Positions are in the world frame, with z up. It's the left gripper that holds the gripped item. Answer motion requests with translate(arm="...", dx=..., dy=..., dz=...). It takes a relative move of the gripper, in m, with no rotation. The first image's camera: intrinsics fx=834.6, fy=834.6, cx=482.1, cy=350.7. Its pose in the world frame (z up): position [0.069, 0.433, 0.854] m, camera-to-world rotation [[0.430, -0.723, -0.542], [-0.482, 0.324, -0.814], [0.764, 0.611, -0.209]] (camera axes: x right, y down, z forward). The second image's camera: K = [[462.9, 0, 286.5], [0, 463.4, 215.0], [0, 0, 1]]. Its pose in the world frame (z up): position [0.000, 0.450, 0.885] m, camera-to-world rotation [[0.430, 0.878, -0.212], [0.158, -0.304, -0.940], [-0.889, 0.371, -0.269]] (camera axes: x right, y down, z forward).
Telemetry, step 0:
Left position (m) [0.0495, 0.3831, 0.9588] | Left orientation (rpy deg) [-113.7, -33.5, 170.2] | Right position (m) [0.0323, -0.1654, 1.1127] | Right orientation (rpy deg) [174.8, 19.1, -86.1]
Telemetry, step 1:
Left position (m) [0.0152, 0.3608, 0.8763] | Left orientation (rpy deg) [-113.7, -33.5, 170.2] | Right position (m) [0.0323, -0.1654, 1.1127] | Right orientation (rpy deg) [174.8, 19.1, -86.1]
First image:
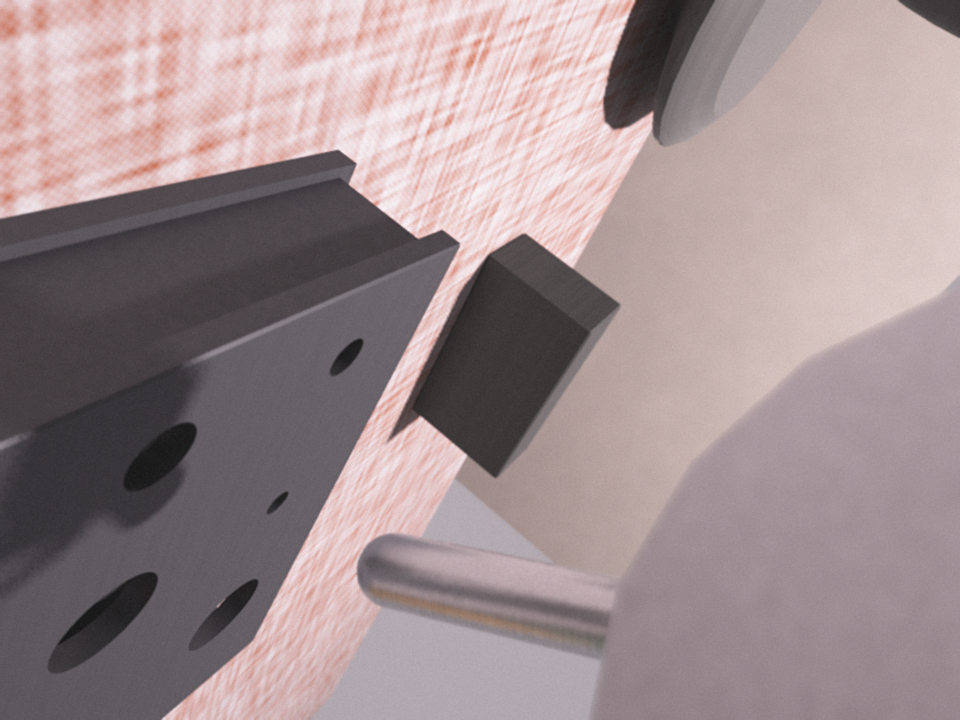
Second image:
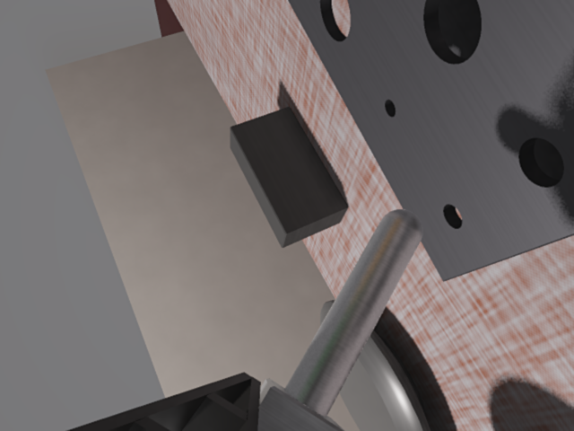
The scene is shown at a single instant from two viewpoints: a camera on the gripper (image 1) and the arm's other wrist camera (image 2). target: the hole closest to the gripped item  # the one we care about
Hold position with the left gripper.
translate(arm="left", dx=0.0000, dy=0.0000, dz=0.0000)
